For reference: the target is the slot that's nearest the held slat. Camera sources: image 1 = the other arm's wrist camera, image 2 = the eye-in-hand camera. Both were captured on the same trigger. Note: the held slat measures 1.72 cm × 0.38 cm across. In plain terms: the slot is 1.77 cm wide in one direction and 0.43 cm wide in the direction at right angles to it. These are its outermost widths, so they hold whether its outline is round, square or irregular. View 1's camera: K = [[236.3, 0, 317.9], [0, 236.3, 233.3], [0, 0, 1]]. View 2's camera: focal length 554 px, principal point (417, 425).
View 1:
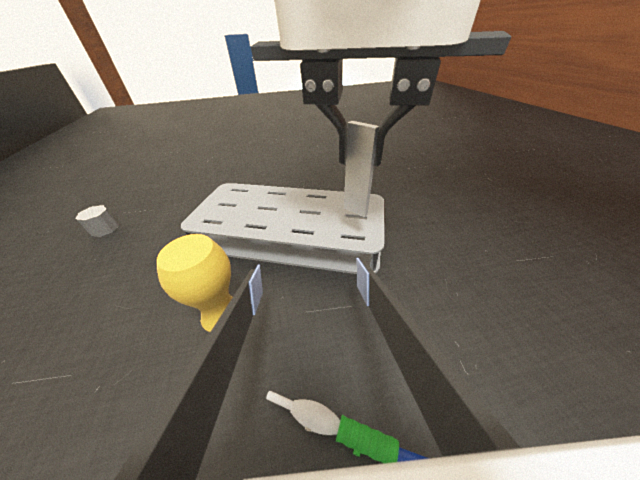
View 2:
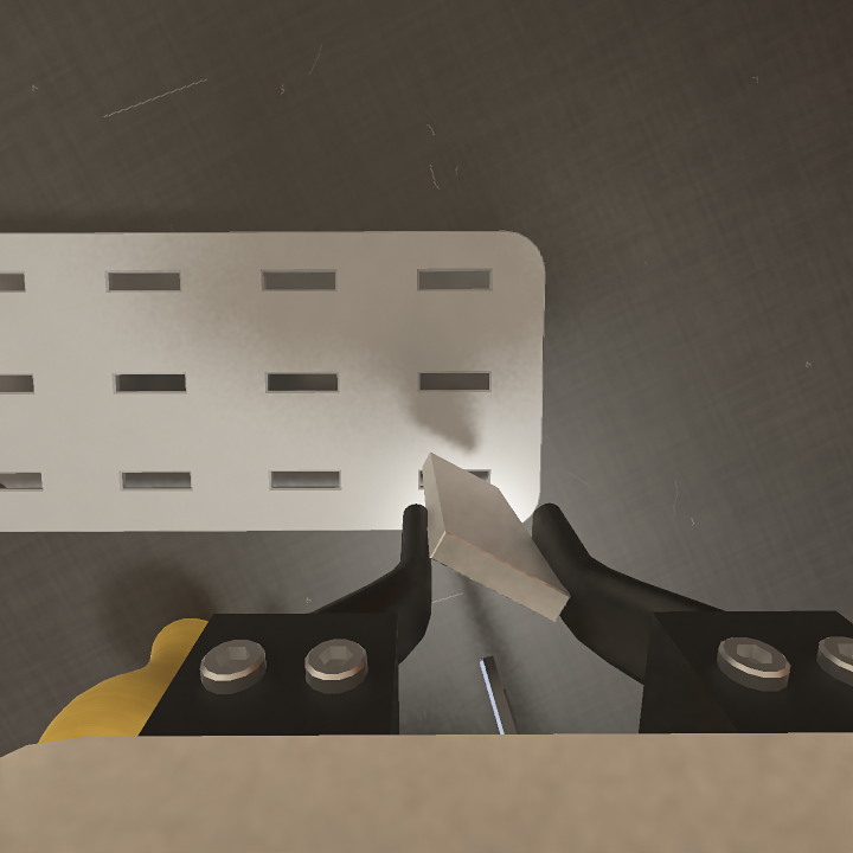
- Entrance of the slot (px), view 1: (353, 236)
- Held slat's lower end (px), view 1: (355, 211)
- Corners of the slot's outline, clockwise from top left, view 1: (341, 233), (365, 236), (365, 240), (340, 237)
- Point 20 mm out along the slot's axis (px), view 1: (354, 215)
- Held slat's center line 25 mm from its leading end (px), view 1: (358, 179)
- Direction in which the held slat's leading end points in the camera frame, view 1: [0.03, 0.75, 0.66]
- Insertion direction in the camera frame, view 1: [0.04, 0.75, 0.66]
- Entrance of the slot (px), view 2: (454, 479)
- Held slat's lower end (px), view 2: (460, 477)
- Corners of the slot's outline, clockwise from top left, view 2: (420, 471), (488, 471), (488, 487), (420, 487)
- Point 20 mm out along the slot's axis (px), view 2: (460, 498)
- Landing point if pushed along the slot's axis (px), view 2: (454, 461)
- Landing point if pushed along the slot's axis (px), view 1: (353, 232)
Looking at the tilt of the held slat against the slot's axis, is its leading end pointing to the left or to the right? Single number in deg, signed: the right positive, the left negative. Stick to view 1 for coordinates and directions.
-0.4
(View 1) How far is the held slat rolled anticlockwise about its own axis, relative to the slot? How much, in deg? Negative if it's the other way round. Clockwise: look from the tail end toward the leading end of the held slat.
-28.5
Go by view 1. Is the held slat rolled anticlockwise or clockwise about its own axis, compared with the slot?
Clockwise
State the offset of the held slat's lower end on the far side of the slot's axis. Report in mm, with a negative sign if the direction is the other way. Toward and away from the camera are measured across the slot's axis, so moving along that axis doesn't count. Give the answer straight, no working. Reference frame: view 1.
+4.8
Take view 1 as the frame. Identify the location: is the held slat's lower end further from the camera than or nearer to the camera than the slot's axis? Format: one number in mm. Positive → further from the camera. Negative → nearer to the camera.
+4.8
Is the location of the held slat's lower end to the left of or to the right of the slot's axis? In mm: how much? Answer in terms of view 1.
Right, 0.2 mm
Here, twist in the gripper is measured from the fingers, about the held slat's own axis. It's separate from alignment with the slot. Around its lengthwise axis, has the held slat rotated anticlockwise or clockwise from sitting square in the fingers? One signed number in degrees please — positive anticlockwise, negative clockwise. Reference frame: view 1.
-28.5
